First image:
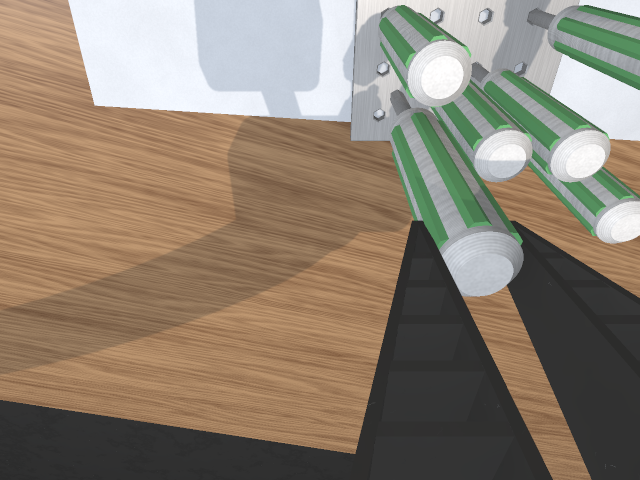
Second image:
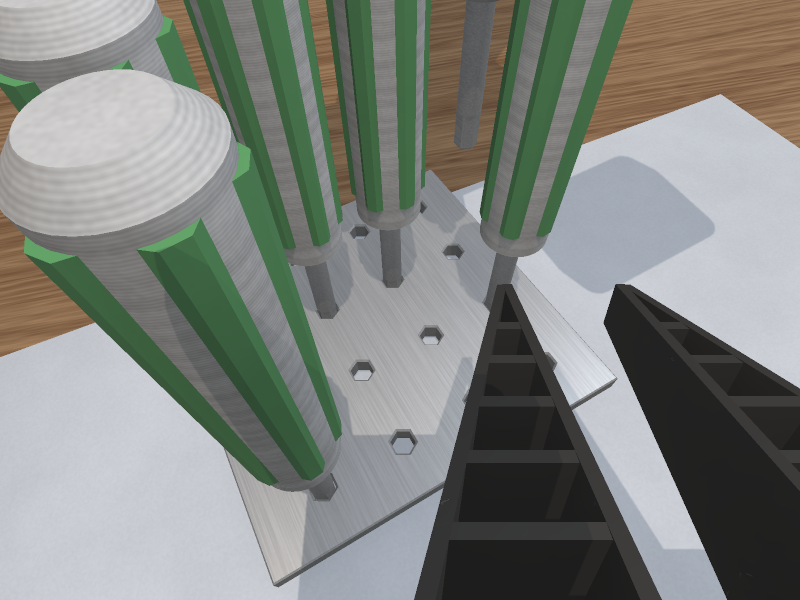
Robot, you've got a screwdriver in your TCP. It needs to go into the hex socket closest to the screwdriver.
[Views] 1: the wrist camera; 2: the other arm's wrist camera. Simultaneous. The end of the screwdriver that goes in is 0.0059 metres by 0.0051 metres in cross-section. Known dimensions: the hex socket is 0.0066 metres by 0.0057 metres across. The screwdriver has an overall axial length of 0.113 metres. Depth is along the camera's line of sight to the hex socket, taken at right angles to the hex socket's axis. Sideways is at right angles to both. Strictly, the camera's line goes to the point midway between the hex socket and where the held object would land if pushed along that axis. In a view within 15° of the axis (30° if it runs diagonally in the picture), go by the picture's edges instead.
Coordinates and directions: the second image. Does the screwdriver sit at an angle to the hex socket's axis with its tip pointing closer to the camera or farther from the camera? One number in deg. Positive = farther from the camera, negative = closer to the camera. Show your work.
Tip at x=465, y=143
30 mm back along its center line: x=478, y=23
If it were straight, that would be at x=478, y=23
The difference has a component of 0.0 px closer to the camera
At about 2.51 px/mm, that's 0.0 / 2.51 = 0.0 mm
Its back end leans asin(0.0 / 30) = 0° that way
Answer: 0
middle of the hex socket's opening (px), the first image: x=383, y=69
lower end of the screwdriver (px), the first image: x=396, y=96
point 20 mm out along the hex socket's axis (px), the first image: x=388, y=80
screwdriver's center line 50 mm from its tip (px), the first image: x=420, y=144
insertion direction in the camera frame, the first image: [0.00, -0.58, 0.81]
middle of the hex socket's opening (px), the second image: x=452, y=251
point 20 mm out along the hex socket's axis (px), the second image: x=457, y=208
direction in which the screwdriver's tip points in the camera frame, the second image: [0.03, 0.55, 0.83]
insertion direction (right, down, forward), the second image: [0.03, 0.56, 0.83]
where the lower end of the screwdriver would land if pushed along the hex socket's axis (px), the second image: x=452, y=251
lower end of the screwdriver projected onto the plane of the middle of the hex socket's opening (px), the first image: x=383, y=69
